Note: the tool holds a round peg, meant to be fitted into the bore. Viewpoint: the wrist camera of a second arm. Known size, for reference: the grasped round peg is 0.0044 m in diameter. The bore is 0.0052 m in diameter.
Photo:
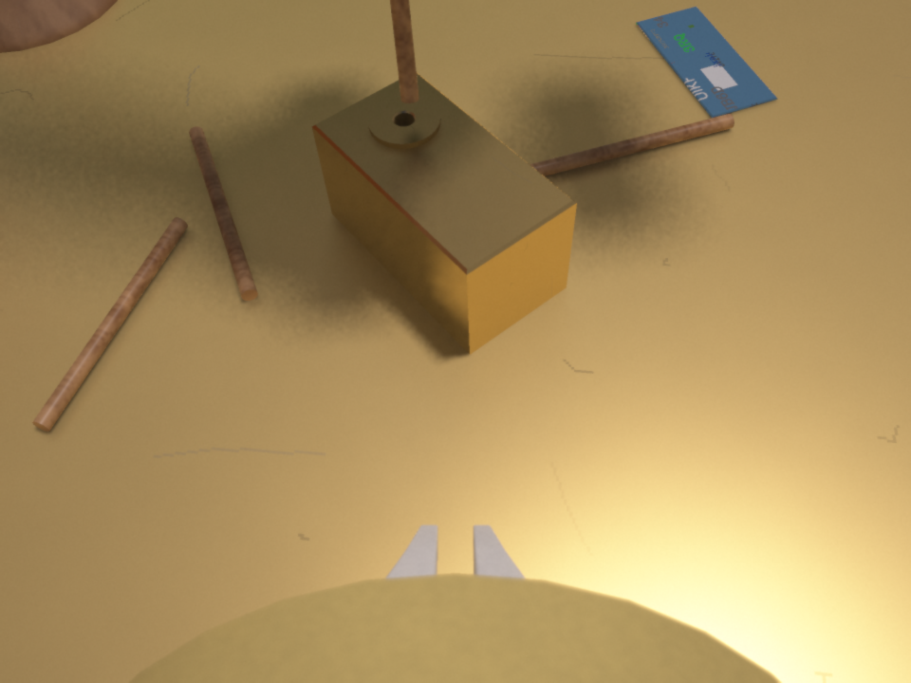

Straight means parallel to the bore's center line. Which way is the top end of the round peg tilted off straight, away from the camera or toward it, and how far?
Away from the camera, 18 degrees
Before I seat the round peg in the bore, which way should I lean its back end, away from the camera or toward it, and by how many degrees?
Toward the camera, by 18 degrees.
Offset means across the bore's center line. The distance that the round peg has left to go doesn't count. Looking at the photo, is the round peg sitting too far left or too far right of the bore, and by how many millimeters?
Too far right, 2.0 mm
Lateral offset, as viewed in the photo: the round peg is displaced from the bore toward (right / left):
Right
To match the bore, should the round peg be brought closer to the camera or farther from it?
Farther
